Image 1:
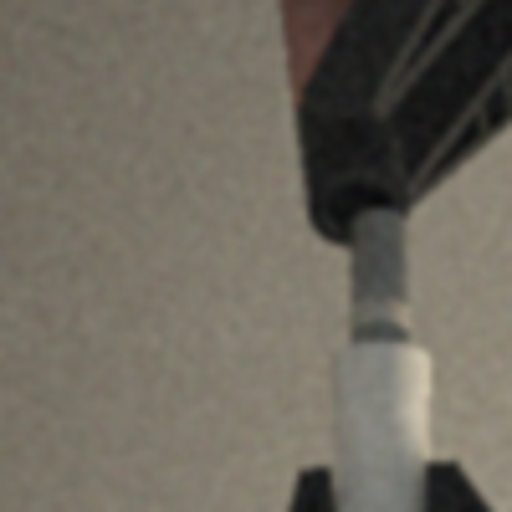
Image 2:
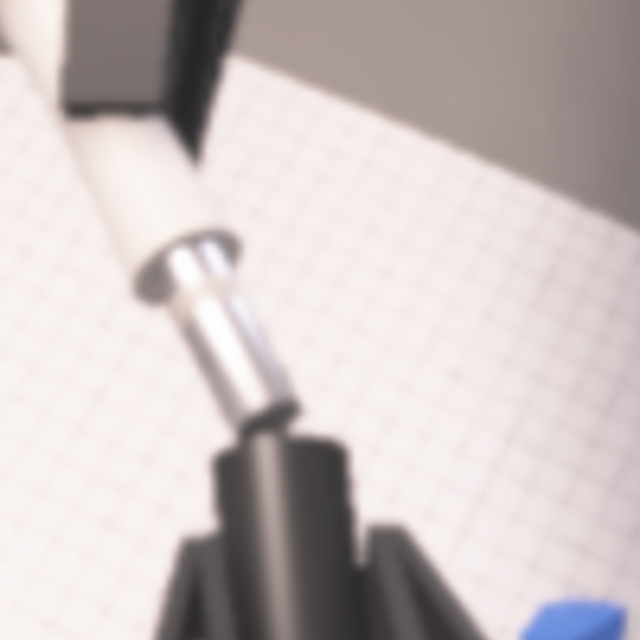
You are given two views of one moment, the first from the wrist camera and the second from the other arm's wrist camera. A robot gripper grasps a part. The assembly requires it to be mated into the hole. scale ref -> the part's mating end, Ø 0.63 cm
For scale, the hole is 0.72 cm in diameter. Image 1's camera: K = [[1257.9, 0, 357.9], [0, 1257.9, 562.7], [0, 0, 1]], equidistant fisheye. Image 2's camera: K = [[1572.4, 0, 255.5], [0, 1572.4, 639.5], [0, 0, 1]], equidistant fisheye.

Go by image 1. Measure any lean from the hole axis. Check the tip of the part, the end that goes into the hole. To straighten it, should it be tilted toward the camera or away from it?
Away from it
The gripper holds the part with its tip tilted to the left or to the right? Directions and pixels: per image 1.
The tip is tilted to the right.
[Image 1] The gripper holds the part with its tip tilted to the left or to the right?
The tip is tilted to the right.
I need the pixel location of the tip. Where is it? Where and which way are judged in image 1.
x=379, y=223
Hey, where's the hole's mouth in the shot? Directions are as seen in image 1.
x=359, y=208
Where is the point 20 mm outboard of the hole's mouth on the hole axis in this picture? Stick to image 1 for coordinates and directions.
x=382, y=334
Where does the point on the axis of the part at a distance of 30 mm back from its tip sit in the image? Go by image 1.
x=380, y=485
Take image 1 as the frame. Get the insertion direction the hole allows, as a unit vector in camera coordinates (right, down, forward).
[-0.11, -0.81, 0.57]
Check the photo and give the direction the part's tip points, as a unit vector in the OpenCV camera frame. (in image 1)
[0.00, -0.97, 0.26]
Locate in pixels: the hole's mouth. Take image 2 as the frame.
x=279, y=457
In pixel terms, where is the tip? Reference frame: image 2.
x=269, y=423
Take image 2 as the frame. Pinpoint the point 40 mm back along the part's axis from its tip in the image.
x=88, y=85
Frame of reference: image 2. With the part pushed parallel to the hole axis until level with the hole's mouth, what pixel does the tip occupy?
x=271, y=450
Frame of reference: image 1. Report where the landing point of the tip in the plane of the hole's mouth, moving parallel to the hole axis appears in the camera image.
x=376, y=210
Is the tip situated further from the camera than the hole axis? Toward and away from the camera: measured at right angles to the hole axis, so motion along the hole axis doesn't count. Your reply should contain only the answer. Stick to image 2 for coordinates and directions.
no
